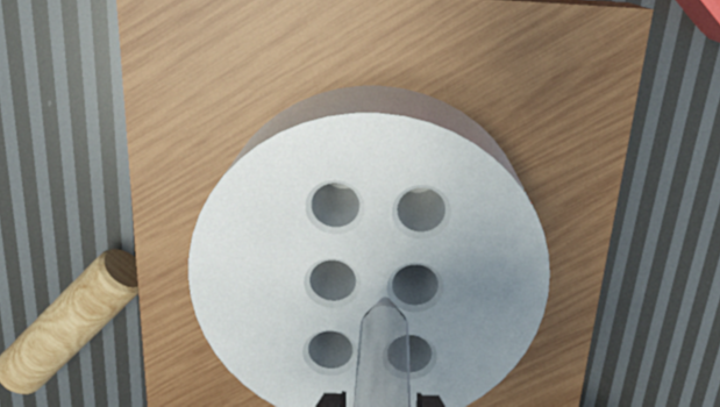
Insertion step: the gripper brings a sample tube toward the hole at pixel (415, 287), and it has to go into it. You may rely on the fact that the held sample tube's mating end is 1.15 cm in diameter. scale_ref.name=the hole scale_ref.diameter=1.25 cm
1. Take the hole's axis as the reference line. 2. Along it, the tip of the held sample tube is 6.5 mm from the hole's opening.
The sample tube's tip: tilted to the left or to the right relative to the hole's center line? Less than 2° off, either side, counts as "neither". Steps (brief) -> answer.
Tip at (385, 301)
30 mm back along its center line: (382, 385)
If it were straight, that would be at (383, 384)
The difference has a component of 1.0 px to the left
At about 4.82 px/mm, that's 1.0 / 4.82 = 0.2 mm
Its rear end leans asin(0.2 / 30) = 0° that way
Answer: neither
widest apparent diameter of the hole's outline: 47 px
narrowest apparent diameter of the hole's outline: 41 px
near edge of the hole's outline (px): (415, 266)
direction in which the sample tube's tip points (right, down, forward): [0.01, -0.31, 0.95]
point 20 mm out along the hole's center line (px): (418, 335)
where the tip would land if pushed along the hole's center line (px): (385, 287)
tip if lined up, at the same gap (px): (416, 301)
